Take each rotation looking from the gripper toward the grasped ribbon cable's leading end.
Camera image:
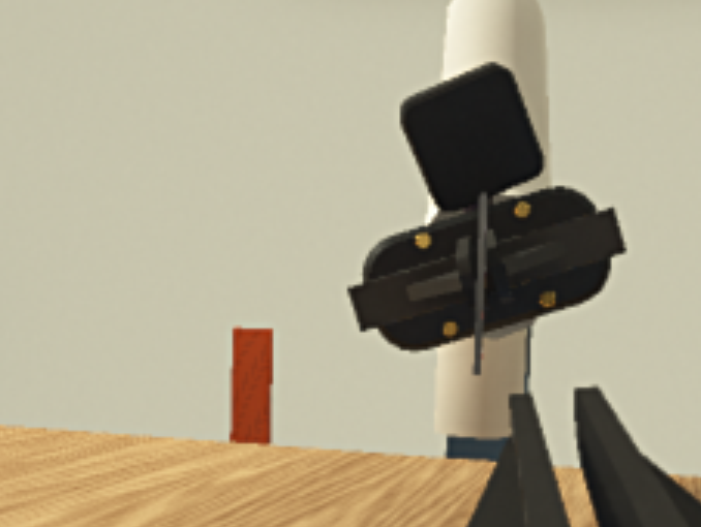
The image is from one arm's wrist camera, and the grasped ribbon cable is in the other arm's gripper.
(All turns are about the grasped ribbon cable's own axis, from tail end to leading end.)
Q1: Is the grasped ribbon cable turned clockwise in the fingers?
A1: no
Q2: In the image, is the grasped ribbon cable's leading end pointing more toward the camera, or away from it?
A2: toward
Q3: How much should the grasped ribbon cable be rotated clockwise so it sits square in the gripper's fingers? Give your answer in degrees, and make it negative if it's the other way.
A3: 18.9
